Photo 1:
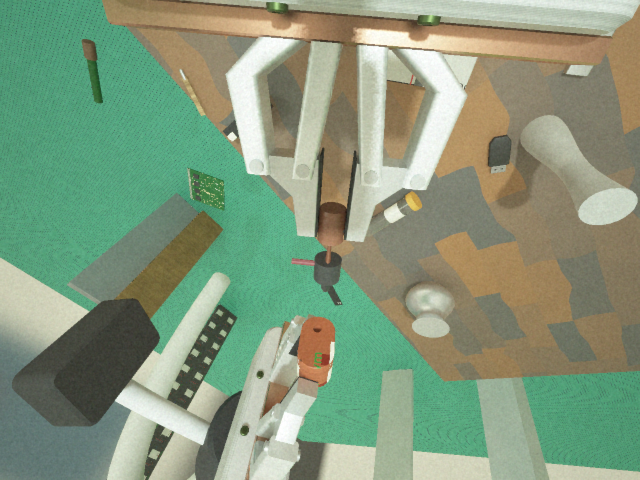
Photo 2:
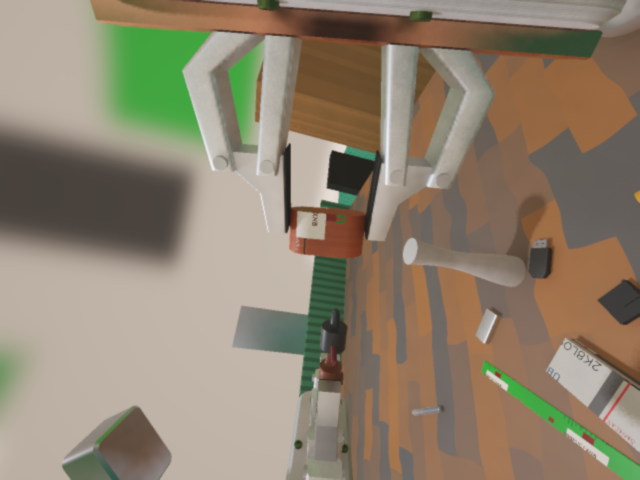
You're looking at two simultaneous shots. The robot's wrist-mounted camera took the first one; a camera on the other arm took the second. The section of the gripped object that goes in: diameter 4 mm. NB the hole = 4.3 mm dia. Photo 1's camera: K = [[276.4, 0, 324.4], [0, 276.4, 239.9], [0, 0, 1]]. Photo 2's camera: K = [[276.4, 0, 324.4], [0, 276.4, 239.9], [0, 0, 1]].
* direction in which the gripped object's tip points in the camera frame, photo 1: [-0.07, 0.83, 0.55]
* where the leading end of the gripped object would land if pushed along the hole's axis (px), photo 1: (321, 329)
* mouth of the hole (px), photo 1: (317, 329)
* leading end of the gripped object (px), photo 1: (325, 290)
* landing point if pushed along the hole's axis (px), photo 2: (341, 250)
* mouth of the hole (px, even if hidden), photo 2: (341, 252)
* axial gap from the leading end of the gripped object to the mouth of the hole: 27.1 mm
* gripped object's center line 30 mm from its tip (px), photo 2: (330, 367)

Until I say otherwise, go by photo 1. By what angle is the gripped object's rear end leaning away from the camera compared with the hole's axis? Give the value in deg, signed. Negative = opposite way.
0

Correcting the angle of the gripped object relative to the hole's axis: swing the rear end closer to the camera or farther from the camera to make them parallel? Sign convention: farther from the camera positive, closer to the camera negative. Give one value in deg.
0
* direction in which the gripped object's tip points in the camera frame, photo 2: [0.08, -0.97, -0.25]
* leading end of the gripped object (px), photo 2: (336, 309)

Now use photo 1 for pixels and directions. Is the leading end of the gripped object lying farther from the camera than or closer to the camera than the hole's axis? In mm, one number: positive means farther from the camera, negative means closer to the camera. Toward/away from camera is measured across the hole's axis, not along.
+0.2

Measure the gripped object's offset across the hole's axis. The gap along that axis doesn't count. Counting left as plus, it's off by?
-2.0 mm

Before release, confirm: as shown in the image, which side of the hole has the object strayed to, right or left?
Right
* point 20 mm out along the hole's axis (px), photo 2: (337, 296)
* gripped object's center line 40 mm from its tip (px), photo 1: (332, 214)
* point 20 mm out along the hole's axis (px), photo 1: (319, 301)
